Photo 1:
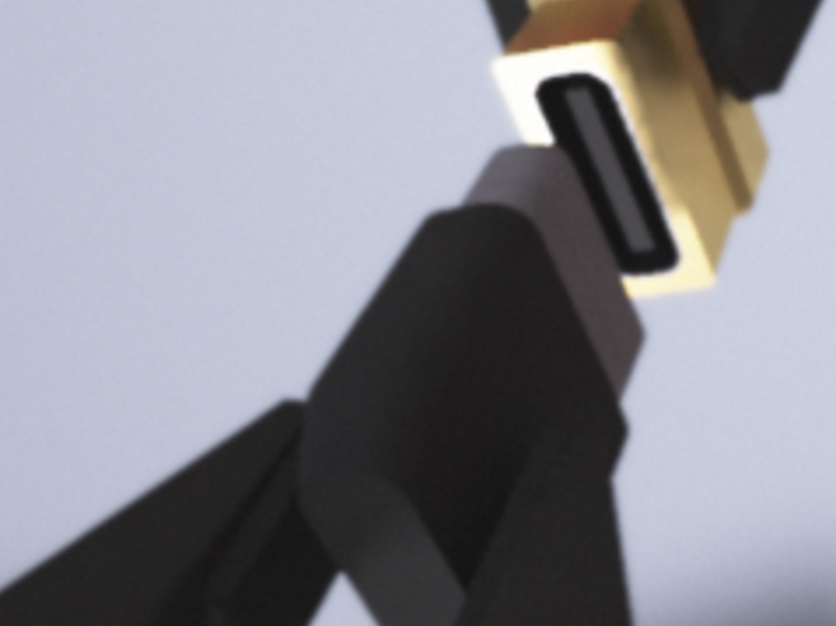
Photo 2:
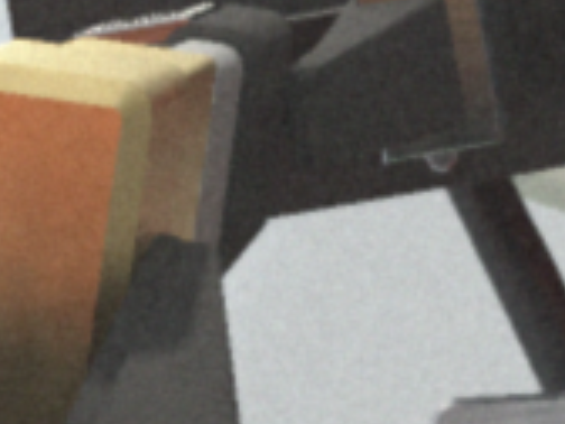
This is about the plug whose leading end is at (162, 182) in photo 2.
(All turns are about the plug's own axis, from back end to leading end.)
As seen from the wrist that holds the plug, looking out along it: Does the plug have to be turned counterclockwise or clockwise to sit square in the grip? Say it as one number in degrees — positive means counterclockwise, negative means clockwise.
-18

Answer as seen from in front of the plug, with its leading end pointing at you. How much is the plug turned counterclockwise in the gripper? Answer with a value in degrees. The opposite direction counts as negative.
-18

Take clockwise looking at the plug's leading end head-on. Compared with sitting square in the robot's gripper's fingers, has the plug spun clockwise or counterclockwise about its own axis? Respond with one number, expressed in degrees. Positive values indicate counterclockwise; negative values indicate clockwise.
-18

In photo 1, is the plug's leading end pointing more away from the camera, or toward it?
away

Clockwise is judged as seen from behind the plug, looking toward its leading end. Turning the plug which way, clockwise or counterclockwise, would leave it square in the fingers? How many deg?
18° clockwise
